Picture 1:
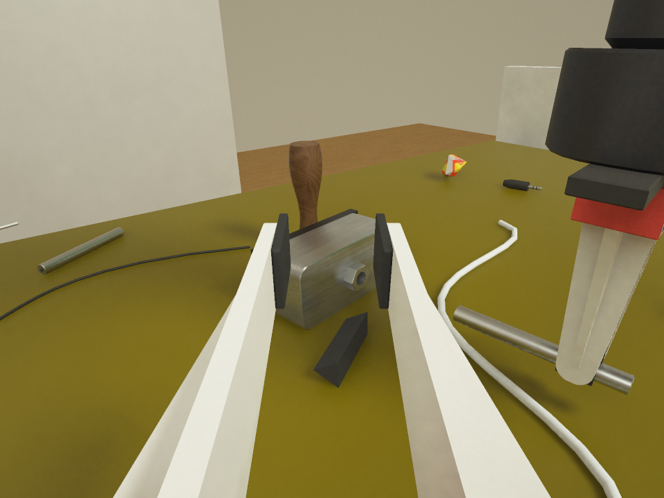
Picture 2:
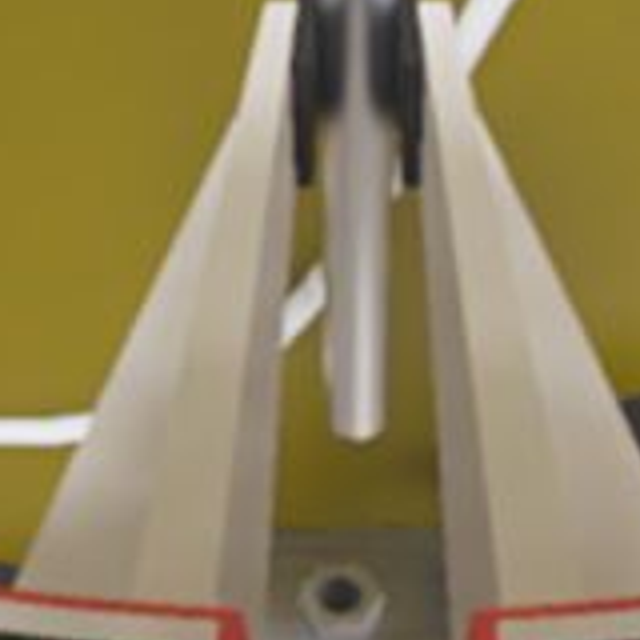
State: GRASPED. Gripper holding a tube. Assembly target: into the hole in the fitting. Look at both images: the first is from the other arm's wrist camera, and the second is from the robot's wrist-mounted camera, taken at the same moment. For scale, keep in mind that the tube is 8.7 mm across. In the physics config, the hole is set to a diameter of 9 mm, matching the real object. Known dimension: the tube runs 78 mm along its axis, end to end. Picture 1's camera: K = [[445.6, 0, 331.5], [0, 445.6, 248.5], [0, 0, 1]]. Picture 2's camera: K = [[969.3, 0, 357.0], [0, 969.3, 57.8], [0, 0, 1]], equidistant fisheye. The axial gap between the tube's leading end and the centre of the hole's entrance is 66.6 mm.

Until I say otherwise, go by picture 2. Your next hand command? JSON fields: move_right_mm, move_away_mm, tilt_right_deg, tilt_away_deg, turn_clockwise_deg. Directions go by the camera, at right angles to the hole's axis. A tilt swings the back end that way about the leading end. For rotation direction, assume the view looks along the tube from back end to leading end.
{"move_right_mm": -3.0, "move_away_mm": 4.0, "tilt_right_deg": 0, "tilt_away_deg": -2, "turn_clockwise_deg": 0}
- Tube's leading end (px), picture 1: [457, 313]
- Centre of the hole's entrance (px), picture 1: [361, 278]
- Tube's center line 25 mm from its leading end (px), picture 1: [504, 332]
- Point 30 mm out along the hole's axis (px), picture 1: [401, 294]
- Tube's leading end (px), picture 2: [357, 414]
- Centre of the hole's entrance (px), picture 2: [339, 595]
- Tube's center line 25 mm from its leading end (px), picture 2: [357, 289]
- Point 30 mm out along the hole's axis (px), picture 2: [338, 520]
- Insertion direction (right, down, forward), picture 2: [-0.01, 0.85, 0.52]
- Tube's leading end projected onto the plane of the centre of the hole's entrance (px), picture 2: [355, 612]
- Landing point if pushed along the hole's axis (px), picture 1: [358, 274]
